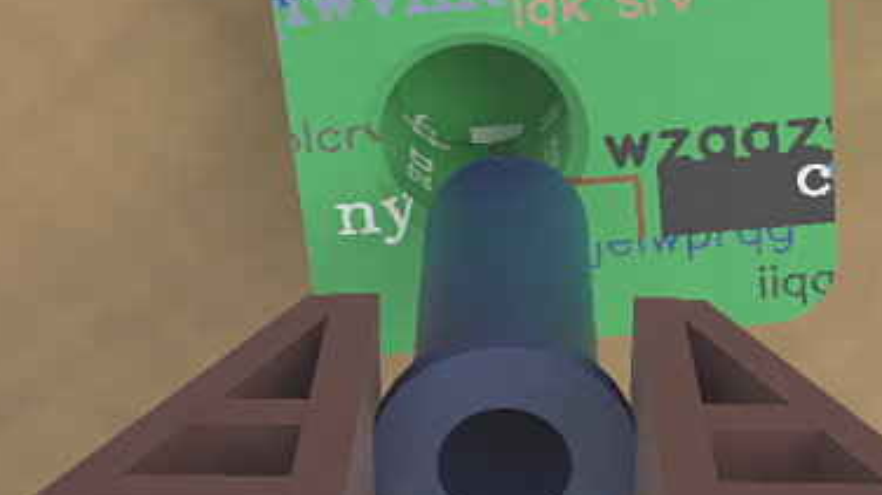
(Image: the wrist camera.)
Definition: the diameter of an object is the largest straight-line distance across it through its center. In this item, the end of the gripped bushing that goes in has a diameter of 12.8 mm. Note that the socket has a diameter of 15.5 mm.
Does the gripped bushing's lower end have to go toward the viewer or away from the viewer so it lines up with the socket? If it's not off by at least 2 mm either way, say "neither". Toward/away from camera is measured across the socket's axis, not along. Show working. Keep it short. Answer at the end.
Leading end at [506, 229], socket at [475, 140]
Gap along the axis ≈ 4.6 mm
Pushed straight in, it lands at [507, 206]
Its miss has a component of 64.7 px away from the viewer
Scale that way ≈ 11.51 px/mm
Offset = 64.7 / 11.51 = 5.6 mm
=> Toward

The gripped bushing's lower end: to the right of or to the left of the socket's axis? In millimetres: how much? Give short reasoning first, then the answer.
Leading end at [506, 229], socket at [475, 140]
Gap along the axis ≈ 4.6 mm
Pushed straight in, it lands at [507, 206]
Its miss has a component of 33.3 px to the right
Scale that way ≈ 12.46 px/mm
Offset = 33.3 / 12.46 = 2.7 mm
=> Right, 2.7 mm

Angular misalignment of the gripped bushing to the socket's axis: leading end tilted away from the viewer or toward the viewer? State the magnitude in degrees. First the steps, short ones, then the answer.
Leading end at [506, 229]
30 mm back along its center line: [504, 433]
If it were straight, that would be at [504, 419]
The difference has a component of 14.7 px away from the viewer
At about 13.46 px/mm, that's 14.7 / 13.46 = 1.1 mm
Its tail end leans asin(1.1 / 30) = 2° that way, so its leading end points toward the viewer
=> Toward, 2°
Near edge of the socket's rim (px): [478, 49]
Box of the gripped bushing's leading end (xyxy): [425, 155, 588, 301]
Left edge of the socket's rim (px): [378, 137]
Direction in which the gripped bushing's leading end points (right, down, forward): [0.02, -0.40, 0.92]
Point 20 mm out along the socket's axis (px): [470, 245]
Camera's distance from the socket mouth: 16.4 cm
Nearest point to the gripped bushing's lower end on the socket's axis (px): [474, 162]
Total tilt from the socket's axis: 2°
